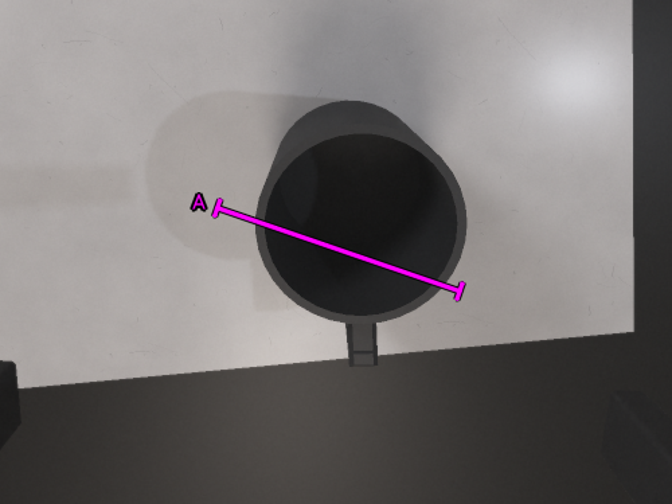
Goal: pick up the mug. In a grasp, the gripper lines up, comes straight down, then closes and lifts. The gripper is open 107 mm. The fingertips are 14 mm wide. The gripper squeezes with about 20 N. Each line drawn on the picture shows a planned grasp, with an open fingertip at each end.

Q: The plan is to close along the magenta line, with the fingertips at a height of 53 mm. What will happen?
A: It's held firmly, and lifts cleanly.
